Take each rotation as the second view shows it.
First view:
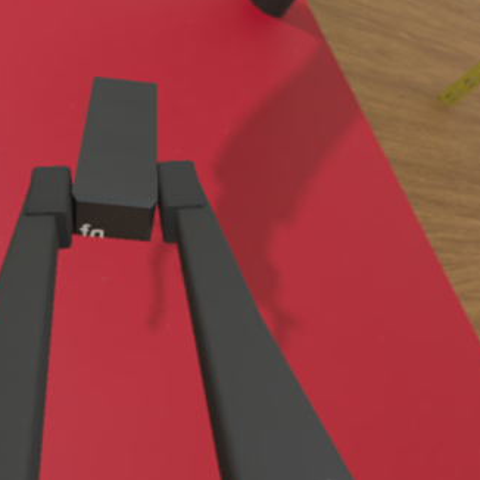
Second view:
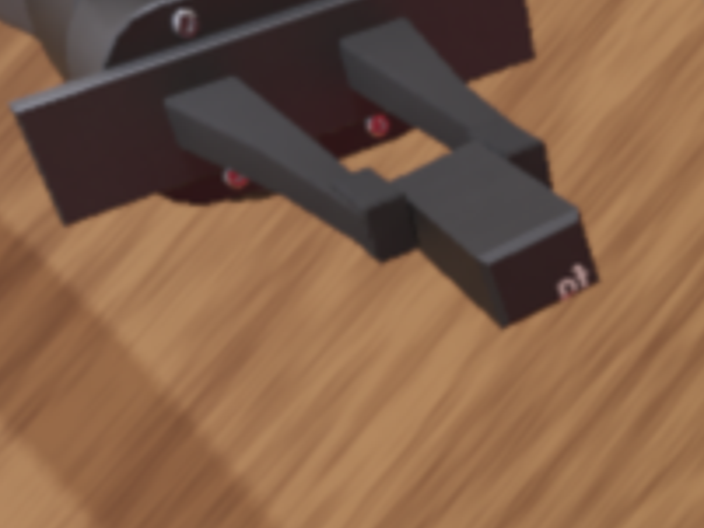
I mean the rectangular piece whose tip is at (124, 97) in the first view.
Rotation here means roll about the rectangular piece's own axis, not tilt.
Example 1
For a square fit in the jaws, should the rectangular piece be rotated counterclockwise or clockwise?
Clockwise
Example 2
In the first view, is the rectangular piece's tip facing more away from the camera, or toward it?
Away
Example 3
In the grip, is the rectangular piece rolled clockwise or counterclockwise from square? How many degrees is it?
Counterclockwise, 6 degrees
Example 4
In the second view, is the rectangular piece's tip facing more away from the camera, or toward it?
Toward
